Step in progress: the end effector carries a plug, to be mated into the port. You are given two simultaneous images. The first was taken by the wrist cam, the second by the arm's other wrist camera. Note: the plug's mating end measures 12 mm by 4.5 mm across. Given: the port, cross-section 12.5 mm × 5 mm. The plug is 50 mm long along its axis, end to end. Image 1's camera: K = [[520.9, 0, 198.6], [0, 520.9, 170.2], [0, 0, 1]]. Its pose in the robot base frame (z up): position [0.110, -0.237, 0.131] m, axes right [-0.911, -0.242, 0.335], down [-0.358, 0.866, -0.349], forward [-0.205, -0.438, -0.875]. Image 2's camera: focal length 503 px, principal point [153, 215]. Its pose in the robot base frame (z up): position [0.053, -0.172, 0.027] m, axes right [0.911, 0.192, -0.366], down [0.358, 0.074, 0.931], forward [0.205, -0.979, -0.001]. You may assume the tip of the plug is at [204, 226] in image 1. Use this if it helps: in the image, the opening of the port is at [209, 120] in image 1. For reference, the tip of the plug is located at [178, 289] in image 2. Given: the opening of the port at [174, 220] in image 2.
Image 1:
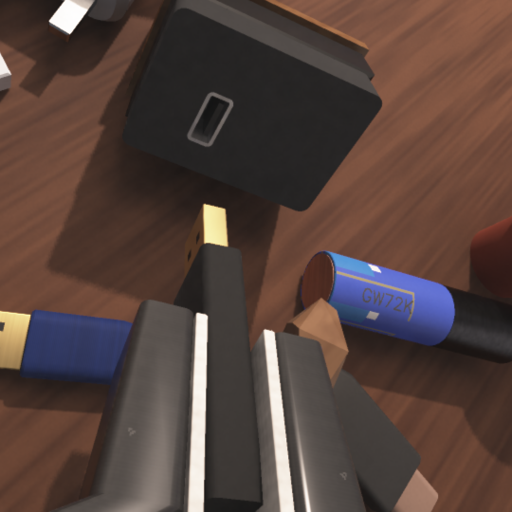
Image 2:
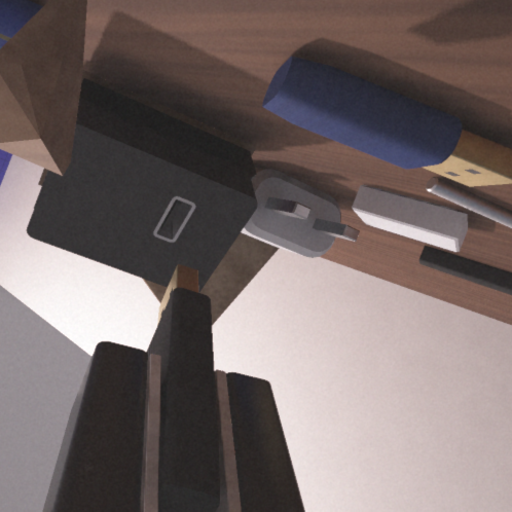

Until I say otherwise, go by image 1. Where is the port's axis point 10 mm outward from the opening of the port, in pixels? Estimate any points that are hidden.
[209, 141]
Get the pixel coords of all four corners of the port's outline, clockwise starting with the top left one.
[211, 95], [230, 103], [208, 144], [190, 136]
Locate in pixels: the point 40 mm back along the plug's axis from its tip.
[209, 441]
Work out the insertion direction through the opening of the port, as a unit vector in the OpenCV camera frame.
[0.03, -0.55, 0.83]
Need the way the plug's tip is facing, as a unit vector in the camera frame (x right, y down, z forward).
[-0.01, -0.64, 0.77]
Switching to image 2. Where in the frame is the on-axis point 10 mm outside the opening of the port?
[174, 242]
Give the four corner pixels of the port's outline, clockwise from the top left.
[175, 198], [192, 205], [172, 240], [156, 233]
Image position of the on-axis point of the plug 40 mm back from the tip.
[171, 461]
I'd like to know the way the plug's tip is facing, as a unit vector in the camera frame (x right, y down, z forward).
[0.07, -0.45, 0.89]
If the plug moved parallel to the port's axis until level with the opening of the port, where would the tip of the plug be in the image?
[176, 202]
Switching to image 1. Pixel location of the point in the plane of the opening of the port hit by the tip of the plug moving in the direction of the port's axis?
[207, 139]
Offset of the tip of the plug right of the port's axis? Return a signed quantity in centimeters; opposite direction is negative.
-0.05
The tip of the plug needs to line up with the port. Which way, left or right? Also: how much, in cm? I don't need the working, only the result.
right, 0.05 cm
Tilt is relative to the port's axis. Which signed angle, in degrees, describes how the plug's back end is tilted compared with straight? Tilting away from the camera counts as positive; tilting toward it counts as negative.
+6°
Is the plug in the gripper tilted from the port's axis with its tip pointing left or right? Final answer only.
left
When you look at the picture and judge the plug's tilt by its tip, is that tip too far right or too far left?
The tip is too far left.
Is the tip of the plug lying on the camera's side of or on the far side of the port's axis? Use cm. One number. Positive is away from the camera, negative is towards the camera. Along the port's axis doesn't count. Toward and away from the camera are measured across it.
0.55
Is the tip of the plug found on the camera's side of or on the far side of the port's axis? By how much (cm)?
far side, 0.55 cm
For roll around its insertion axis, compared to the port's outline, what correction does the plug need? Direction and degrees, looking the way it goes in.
Clockwise 6°
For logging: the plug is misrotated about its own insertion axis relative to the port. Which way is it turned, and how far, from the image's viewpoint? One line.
counterclockwise 6 degrees
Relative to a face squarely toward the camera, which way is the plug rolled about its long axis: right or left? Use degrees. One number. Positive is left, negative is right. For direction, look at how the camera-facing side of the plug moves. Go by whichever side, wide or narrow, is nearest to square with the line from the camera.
-19
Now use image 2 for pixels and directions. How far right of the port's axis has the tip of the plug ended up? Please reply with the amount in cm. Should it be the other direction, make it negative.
0.07
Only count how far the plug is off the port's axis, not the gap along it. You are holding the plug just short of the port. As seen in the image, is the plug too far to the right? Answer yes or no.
Yes
